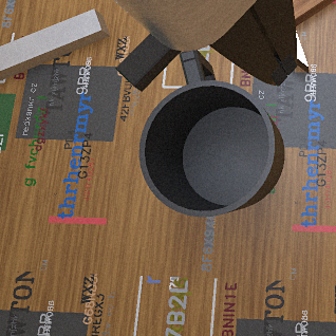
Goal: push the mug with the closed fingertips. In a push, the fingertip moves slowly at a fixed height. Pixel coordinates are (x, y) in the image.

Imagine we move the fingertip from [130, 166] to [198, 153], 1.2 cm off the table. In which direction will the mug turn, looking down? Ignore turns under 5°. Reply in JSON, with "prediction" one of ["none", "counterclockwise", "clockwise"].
{"prediction": "none"}
